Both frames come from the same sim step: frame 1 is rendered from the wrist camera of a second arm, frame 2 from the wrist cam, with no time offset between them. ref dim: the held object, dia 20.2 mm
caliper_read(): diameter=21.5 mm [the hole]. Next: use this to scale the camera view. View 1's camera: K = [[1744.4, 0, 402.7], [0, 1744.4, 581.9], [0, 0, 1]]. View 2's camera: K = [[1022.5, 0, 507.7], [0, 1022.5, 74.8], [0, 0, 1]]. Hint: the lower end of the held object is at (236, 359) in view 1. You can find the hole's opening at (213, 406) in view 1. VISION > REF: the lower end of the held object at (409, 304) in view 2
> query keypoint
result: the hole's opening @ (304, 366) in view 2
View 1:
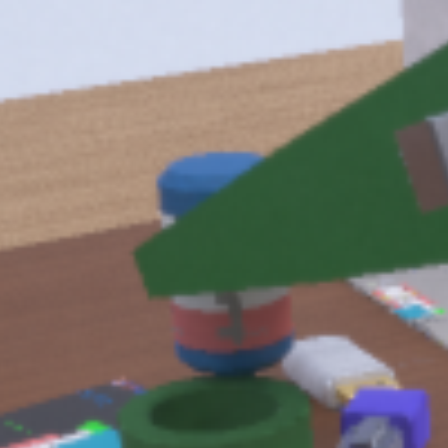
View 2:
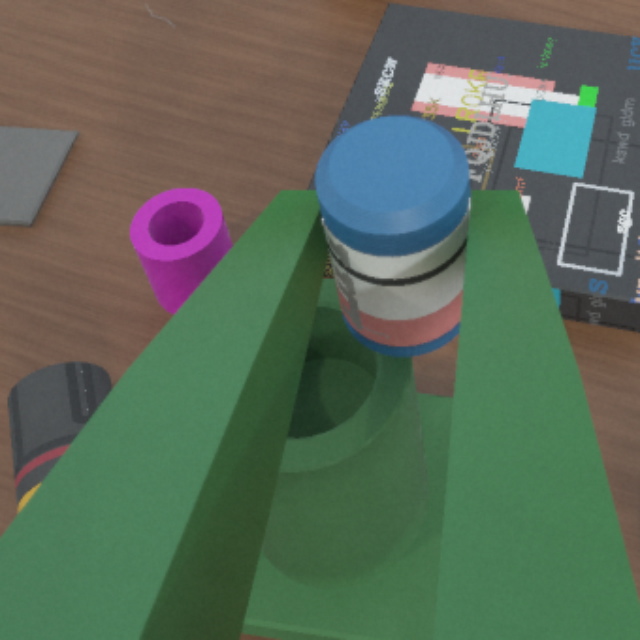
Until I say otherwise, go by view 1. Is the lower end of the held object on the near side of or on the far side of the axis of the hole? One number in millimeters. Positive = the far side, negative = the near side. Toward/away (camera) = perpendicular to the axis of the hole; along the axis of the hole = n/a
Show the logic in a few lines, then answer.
View 1: lower end at (236, 359), hole at (213, 406)
View 2: lower end at (409, 304), hole at (304, 366)
Let g be the gap along the axis, d the offset away from view 1's camera, and s the offset to the right in view 1
s ≈ 4.5 mm
In view 1 it looks 7.7 mm out along the axis: 0.94 g + 0.35 d = 7.7
In view 2 it looks 17.4 mm across the axis (right is positive): 0.9 d + 0.43 s = 17.4
Solving: g = 1.8 mm, d = 17.2 mm
Answer: 17.2
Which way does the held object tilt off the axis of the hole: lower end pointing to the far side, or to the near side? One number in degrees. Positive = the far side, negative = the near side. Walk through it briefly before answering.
If it were straight, the held object would be seen about 71° from end-on
It's seen about 71° from end-on
Its top leans 71 - 71 = 0°
Answer: 0
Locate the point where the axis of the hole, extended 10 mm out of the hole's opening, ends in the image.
(207, 348)
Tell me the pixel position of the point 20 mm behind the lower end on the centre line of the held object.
(225, 246)
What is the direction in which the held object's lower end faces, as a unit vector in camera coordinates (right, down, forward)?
[0.05, 0.89, 0.45]
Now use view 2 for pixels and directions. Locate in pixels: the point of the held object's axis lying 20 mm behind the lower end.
(399, 226)
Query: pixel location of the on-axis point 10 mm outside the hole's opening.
(294, 331)
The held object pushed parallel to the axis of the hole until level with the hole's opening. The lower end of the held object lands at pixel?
(409, 310)
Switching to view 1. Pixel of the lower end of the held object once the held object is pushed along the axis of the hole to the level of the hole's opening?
(237, 369)
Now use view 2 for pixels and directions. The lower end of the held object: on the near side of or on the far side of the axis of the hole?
far side
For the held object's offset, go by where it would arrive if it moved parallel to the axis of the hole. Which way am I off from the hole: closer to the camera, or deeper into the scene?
Deeper into the scene.
